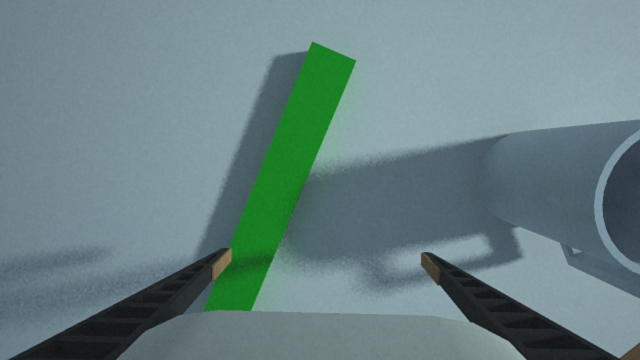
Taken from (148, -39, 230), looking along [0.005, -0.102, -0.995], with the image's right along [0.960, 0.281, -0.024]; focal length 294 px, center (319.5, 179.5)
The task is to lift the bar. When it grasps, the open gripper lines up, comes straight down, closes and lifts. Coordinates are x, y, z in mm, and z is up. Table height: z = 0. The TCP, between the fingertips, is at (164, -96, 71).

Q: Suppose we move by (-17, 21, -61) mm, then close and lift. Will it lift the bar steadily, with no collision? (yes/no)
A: yes

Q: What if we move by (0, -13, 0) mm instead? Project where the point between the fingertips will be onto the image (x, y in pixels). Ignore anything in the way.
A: (319, 277)

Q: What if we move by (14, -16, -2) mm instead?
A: (340, 287)

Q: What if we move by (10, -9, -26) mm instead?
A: (336, 259)

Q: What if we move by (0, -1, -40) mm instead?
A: (325, 237)
